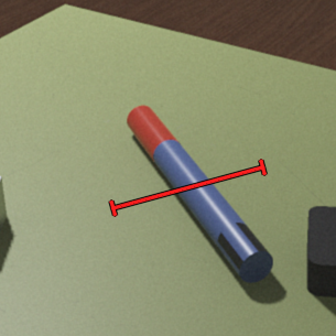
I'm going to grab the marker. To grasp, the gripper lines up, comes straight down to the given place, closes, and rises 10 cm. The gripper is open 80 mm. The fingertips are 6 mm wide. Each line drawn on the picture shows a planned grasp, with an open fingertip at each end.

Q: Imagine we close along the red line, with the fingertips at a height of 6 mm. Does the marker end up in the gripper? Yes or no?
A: Yes
